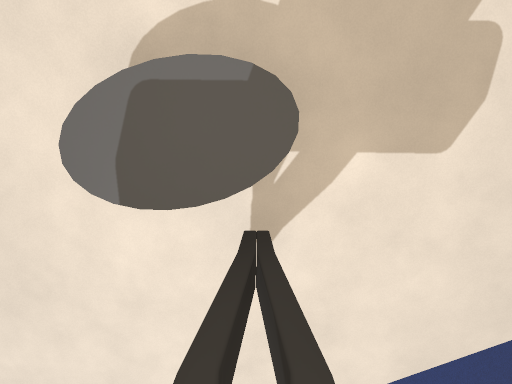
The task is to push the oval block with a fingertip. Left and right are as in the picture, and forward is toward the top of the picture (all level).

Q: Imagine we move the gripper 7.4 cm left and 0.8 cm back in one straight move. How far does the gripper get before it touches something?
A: All the way

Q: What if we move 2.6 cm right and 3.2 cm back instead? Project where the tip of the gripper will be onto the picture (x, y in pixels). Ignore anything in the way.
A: (301, 298)

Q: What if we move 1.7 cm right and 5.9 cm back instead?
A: (284, 336)

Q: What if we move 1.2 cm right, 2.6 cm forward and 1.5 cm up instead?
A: (281, 212)

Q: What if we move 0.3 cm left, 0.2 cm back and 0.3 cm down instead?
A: (250, 248)
